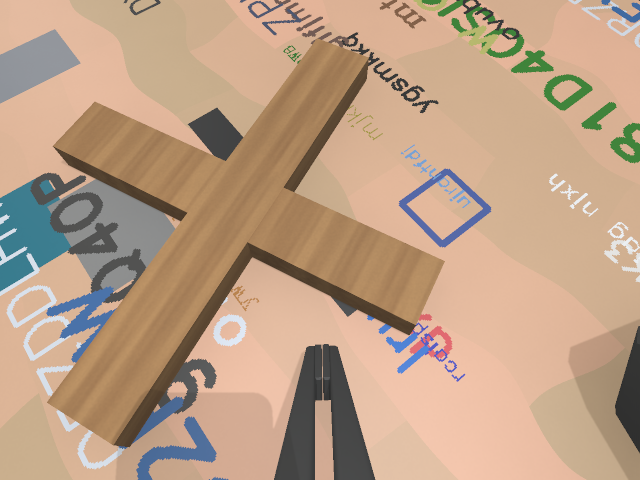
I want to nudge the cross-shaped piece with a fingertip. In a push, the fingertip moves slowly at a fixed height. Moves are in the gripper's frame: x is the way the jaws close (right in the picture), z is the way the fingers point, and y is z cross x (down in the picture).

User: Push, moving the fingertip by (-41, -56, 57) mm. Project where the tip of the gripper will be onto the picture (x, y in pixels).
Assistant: (206, 138)

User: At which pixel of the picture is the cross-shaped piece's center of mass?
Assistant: (238, 208)

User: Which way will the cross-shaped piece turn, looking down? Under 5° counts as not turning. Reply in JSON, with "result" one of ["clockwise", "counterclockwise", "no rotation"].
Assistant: {"result": "no rotation"}

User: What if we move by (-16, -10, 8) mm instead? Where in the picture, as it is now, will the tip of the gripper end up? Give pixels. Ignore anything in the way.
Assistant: (268, 311)

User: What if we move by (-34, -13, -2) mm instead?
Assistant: (202, 321)

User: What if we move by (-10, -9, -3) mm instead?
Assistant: (284, 332)
